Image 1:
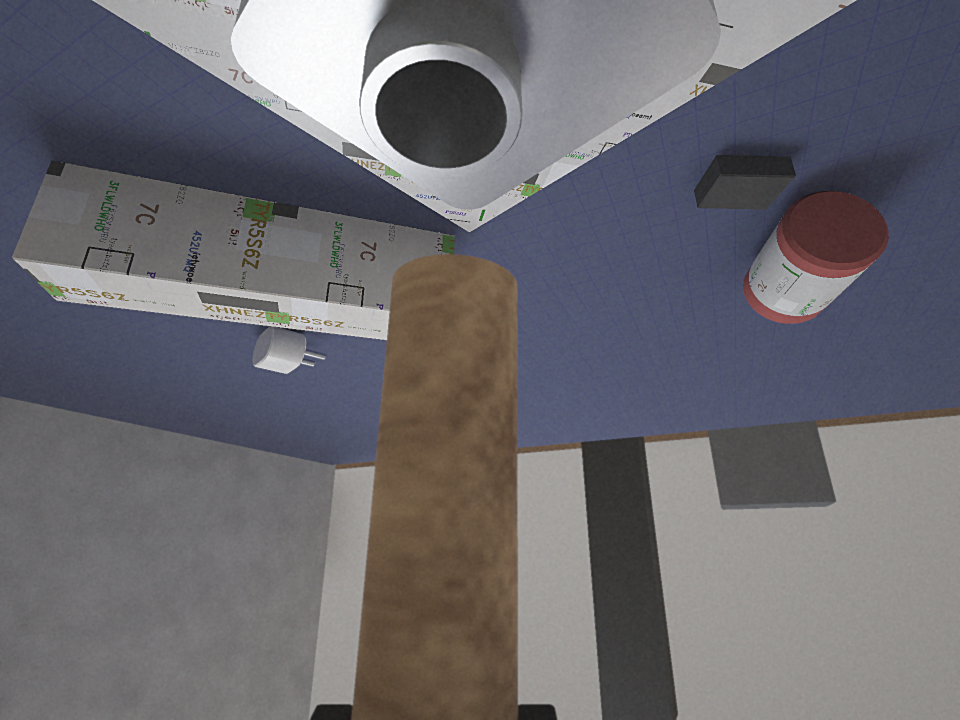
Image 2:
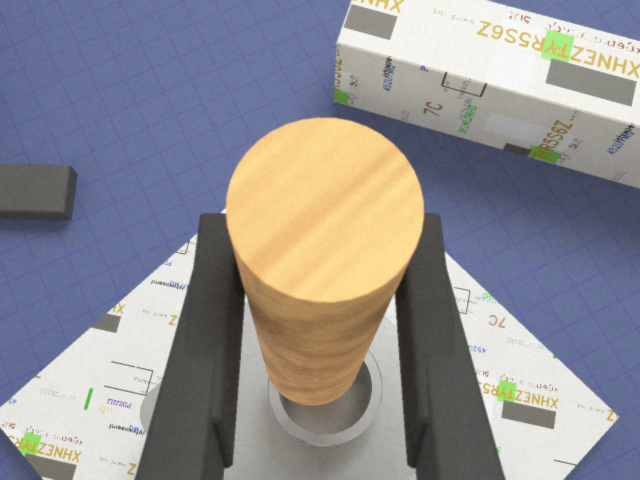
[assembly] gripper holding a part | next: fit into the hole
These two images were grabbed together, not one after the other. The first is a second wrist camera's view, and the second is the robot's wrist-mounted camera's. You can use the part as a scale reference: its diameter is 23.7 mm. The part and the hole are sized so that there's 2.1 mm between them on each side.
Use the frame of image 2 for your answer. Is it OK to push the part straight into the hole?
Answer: No. Tilt the part's rear end 2.4 degrees down in the image, pivoting on its tip. Shift the part 3 mm right and 3 mm down in the image. Then slide it straight in.
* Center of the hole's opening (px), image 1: (441, 120)
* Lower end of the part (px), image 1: (455, 287)
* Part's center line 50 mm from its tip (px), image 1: (442, 573)
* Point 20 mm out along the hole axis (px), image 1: (438, 197)
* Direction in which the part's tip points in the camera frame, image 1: [0.02, -0.95, 0.32]
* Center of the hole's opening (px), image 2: (325, 386)
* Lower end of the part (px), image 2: (312, 357)
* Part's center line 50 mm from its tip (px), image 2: (316, 309)
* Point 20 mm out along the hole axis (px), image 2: (325, 379)
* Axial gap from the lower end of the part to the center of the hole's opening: 38 mm
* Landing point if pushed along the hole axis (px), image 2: (313, 374)
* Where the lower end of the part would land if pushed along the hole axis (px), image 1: (458, 133)
